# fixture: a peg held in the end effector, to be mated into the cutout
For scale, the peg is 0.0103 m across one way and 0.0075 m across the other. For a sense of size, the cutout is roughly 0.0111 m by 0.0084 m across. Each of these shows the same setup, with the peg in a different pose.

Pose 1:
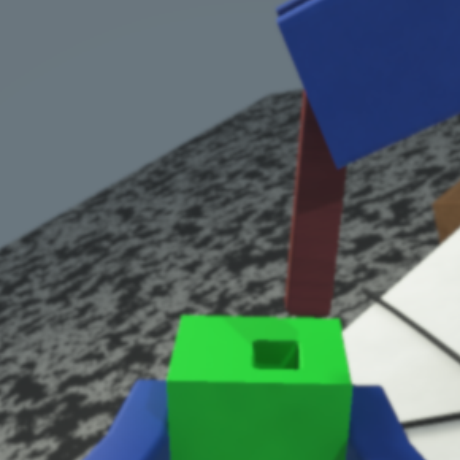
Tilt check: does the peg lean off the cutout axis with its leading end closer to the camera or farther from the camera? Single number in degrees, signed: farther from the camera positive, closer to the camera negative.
-10
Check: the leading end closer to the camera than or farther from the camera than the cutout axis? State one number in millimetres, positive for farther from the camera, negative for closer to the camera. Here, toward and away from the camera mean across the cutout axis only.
-0.8

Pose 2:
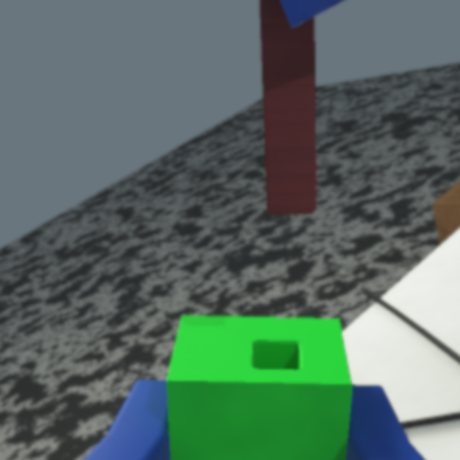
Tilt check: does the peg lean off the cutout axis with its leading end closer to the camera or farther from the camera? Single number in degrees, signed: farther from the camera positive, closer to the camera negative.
-6
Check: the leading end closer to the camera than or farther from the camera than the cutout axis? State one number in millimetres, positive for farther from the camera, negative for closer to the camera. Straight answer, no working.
-5.0

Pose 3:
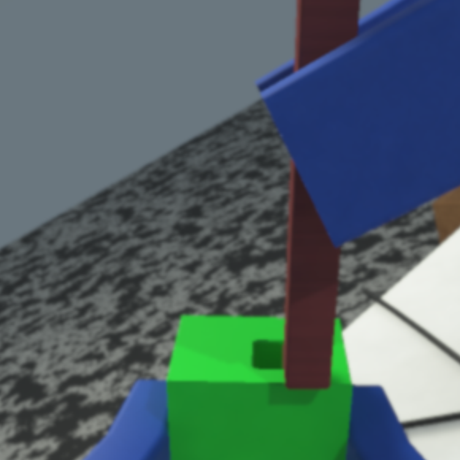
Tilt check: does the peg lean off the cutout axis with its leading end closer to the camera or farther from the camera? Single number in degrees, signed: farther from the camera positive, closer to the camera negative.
0
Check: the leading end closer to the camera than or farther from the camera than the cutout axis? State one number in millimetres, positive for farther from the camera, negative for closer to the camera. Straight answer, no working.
-9.7

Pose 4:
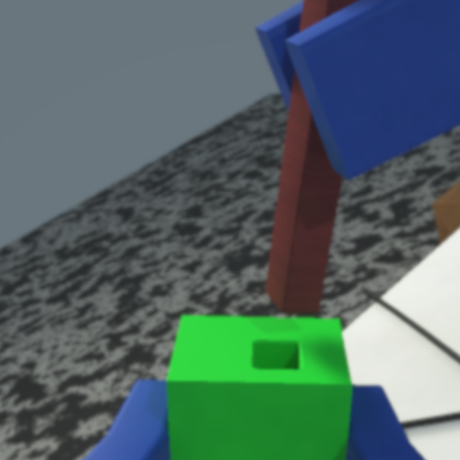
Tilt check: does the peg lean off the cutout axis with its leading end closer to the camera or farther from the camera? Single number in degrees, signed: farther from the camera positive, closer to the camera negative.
0
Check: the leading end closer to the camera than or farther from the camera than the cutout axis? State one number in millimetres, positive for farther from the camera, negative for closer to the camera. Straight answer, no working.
10.3

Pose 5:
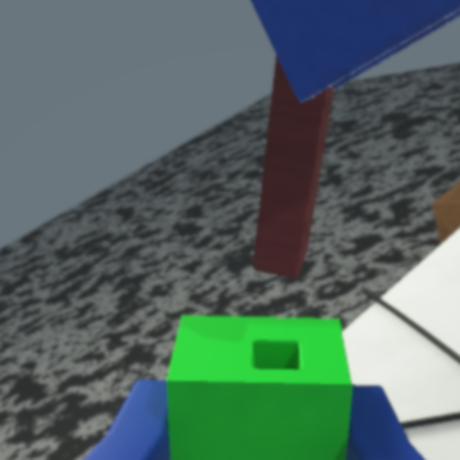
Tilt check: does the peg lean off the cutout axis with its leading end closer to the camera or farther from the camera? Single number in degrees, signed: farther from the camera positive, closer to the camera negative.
8
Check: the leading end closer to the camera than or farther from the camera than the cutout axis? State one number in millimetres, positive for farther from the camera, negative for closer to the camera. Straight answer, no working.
-3.1

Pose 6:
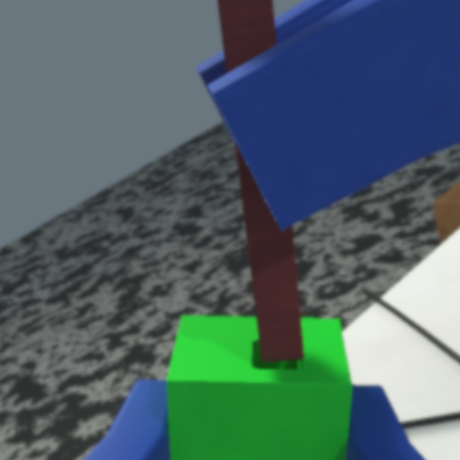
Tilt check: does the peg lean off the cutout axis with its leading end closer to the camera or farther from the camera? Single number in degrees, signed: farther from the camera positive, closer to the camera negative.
0
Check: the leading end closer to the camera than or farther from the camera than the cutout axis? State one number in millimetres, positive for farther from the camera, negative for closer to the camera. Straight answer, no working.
-1.6

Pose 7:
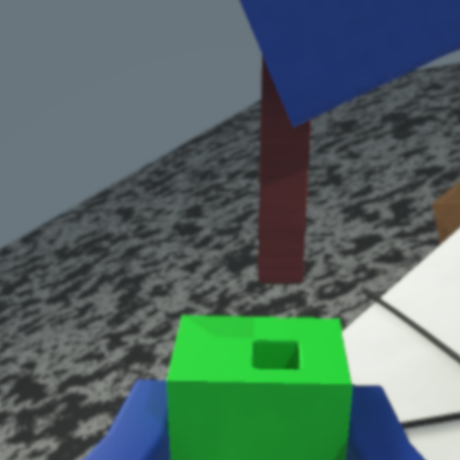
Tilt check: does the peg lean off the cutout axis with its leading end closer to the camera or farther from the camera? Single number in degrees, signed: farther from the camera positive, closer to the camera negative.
0
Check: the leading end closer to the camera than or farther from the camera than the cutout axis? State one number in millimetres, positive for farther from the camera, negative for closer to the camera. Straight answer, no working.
0.0

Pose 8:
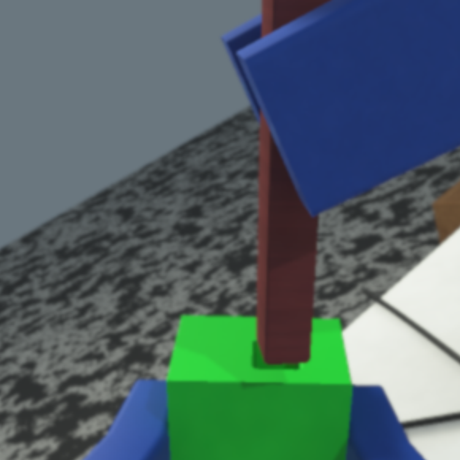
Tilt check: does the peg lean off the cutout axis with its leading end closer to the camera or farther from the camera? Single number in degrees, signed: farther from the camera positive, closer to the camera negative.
0
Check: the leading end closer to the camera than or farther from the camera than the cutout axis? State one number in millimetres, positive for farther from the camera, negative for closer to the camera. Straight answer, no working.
-11.0
